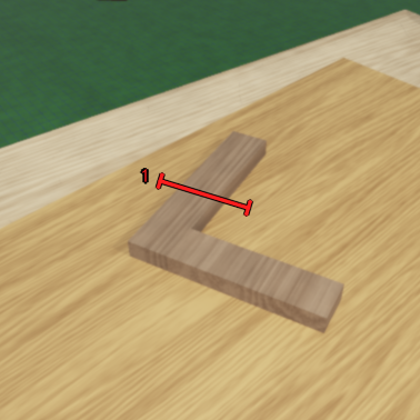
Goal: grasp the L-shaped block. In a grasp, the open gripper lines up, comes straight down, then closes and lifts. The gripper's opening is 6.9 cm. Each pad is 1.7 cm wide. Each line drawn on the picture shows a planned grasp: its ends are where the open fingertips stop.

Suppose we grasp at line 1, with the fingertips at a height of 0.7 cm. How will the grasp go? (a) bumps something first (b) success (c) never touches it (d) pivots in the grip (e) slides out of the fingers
b
